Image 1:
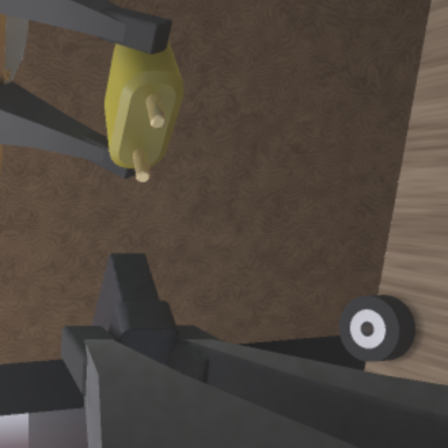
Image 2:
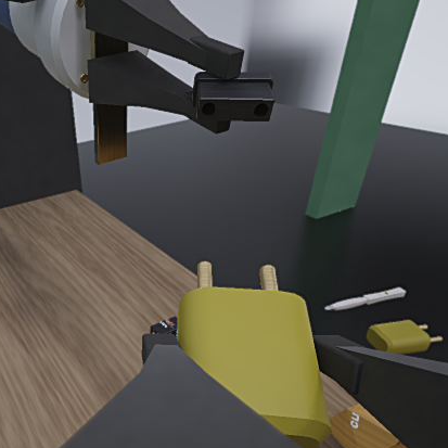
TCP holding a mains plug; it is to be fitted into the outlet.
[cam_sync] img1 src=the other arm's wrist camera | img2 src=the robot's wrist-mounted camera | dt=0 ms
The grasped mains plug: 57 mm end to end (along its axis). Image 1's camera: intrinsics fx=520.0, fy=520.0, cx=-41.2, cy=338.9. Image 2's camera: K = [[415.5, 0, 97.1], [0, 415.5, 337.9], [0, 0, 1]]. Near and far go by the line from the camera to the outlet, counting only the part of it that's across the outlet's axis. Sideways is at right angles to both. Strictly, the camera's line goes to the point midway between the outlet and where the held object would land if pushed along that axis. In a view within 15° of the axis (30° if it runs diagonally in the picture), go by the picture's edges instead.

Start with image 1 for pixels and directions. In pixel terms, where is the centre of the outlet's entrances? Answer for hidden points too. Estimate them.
[115, 294]
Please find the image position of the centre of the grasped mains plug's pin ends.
[150, 151]
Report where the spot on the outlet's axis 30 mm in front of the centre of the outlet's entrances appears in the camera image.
[96, 218]
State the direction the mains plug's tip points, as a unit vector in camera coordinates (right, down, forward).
[-0.13, 0.76, -0.64]
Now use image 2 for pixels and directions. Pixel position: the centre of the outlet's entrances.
[234, 110]
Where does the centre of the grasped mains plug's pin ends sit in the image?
[235, 267]
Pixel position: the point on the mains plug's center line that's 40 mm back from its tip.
[244, 378]
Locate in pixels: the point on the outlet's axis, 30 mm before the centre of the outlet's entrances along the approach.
[241, 146]
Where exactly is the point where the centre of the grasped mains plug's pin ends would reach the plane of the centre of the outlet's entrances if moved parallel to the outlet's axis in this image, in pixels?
[223, 167]
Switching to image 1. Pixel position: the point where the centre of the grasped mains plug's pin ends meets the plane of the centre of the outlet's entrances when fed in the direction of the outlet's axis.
[208, 294]
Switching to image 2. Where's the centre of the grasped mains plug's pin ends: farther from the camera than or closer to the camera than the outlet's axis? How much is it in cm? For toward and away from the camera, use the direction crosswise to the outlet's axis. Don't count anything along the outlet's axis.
Farther, 2.10 cm
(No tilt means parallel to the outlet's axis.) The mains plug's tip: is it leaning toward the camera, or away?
toward
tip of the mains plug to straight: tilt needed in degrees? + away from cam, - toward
+6°
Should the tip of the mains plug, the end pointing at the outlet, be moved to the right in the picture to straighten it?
No
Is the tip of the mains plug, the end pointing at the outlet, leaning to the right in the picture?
Yes
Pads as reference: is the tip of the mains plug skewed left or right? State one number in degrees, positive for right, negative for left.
5
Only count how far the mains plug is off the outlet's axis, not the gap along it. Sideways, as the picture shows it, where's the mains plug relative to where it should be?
Too far left
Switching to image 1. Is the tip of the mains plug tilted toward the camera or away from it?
toward
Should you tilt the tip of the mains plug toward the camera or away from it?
away
